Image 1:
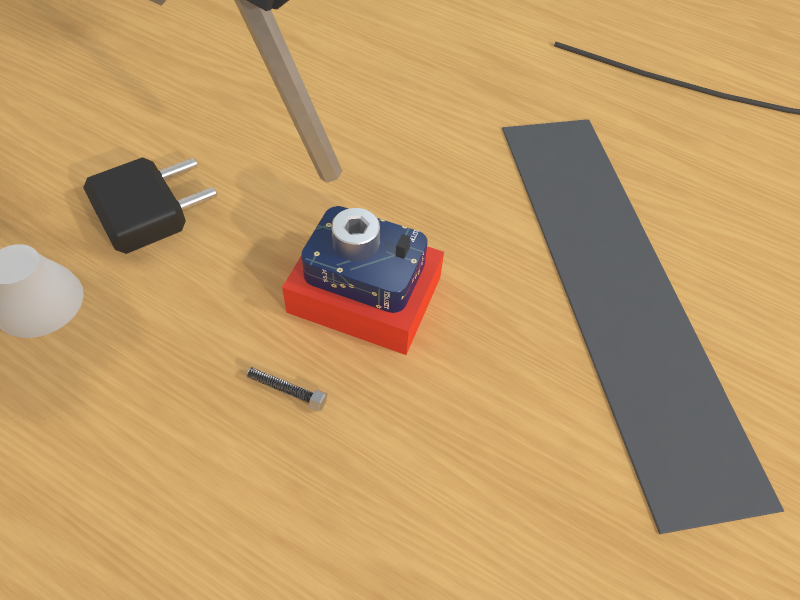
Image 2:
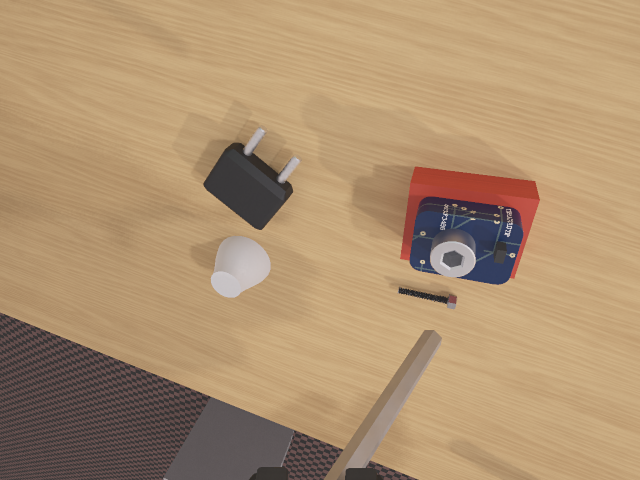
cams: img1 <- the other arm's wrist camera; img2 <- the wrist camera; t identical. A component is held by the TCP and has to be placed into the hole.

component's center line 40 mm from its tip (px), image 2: (370, 434)
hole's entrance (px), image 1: (355, 225)
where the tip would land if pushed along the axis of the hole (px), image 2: (439, 279)
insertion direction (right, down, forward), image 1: [-0.04, 0.57, 0.82]
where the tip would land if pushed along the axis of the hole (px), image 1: (335, 242)
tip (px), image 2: (433, 336)
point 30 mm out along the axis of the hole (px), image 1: (354, 157)
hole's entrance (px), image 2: (452, 260)
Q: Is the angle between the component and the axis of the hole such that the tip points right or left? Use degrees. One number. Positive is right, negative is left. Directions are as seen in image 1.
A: 17.7
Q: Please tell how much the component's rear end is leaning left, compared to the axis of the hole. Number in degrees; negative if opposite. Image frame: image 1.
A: 17.7
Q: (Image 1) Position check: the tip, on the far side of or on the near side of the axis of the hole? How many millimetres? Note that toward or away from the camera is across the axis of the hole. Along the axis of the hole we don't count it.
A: near side, 7.2 mm
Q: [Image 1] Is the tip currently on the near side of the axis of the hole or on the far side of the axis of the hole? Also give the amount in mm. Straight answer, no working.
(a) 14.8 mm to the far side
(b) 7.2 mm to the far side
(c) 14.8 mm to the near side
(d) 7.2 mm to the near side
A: d
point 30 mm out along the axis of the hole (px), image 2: (447, 316)
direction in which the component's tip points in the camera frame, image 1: [0.27, 0.61, 0.75]
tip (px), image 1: (331, 175)
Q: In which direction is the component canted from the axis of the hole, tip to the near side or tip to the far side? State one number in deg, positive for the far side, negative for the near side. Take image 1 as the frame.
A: -6.2
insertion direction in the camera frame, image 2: [0.29, -0.53, 0.80]
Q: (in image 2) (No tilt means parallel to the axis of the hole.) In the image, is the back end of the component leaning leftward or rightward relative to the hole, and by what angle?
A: Leftward, 18.7°
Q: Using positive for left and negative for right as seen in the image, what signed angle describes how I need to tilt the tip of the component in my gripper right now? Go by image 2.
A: 18.7°
